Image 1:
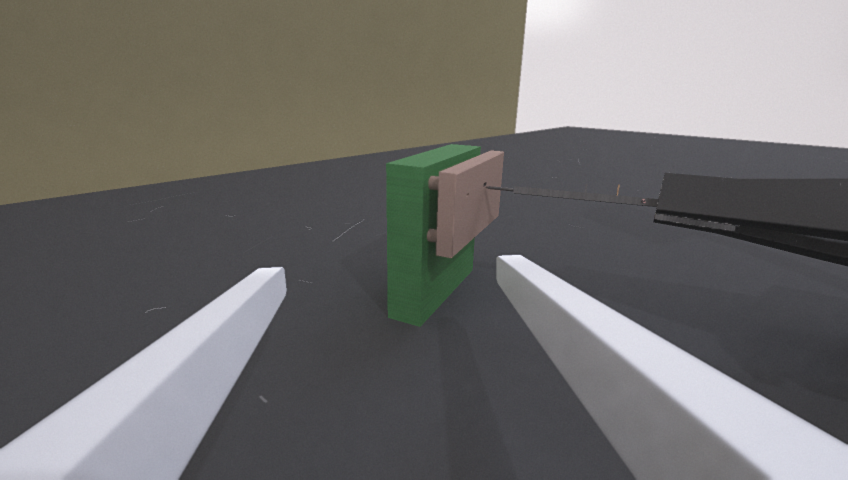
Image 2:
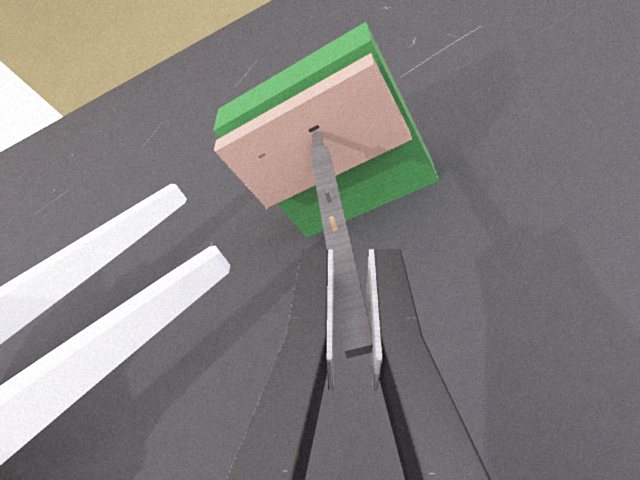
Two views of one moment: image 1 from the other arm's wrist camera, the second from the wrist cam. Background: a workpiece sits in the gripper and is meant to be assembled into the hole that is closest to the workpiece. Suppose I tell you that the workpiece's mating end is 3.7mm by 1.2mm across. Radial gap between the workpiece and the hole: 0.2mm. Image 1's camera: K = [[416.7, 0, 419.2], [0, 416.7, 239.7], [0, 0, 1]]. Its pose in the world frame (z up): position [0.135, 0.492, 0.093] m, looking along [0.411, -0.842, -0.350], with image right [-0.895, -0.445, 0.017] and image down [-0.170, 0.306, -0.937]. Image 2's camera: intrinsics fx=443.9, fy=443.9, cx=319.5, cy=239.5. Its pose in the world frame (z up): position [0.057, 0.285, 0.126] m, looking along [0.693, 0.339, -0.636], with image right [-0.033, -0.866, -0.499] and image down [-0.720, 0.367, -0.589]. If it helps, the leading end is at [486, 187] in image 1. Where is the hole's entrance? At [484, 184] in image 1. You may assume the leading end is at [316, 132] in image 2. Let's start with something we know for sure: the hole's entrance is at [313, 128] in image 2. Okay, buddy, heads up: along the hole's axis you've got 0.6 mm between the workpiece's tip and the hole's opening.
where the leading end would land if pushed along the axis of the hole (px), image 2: [316, 131]
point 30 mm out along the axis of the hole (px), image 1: [557, 193]
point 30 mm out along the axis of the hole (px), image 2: [316, 185]
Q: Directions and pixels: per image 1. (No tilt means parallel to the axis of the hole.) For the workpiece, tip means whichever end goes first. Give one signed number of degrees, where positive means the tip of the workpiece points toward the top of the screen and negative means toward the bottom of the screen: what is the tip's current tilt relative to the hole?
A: -2
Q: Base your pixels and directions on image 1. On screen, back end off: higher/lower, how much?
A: Higher, 2°
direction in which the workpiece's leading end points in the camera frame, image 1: [-0.93, -0.13, 0.34]
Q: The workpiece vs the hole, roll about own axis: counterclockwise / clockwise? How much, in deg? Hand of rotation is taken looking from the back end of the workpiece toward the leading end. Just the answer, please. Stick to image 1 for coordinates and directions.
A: clockwise, 16°
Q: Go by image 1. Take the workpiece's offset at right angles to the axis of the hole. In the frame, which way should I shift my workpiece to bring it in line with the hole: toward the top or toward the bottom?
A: top
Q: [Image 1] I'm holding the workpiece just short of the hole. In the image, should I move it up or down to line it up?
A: up
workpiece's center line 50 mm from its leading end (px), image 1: [613, 199]
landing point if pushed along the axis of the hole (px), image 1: [484, 187]
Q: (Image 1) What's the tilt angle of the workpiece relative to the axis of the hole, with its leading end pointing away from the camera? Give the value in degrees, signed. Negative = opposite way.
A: -5
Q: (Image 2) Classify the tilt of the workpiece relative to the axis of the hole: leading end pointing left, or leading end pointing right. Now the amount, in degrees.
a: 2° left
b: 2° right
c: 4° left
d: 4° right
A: c
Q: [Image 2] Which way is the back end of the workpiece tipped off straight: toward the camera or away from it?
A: The back end is tipped toward the camera.
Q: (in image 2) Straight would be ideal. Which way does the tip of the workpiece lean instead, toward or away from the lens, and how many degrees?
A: Away from the lens, 3°
